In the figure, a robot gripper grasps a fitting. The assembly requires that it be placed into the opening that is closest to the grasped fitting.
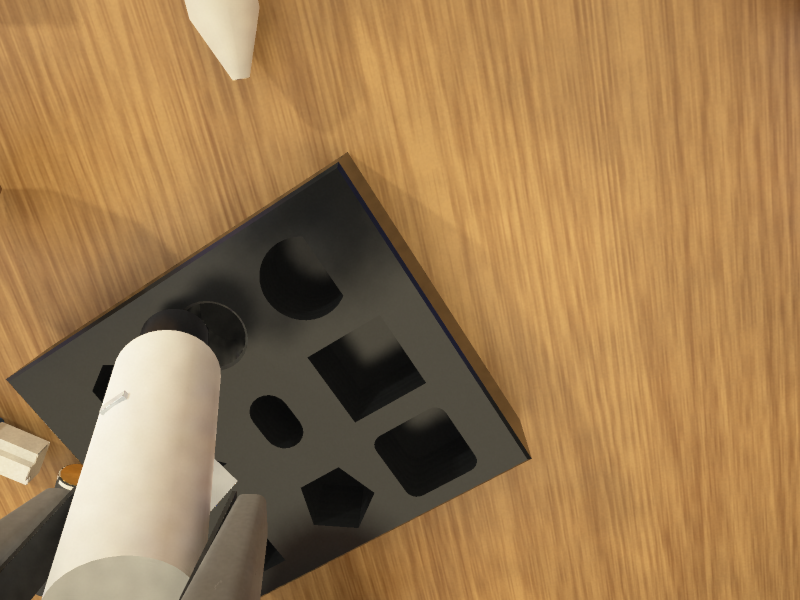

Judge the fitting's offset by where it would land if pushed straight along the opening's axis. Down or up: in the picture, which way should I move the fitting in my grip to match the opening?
down

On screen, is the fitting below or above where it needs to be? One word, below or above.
above

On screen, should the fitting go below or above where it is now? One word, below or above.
below

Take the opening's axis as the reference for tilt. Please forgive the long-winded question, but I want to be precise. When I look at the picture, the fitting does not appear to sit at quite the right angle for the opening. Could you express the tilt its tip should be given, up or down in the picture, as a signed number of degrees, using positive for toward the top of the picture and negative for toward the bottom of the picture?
-5°

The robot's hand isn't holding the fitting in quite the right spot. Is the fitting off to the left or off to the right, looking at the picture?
It's off to the left.

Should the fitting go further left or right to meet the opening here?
right

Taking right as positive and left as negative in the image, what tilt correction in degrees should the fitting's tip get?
14°
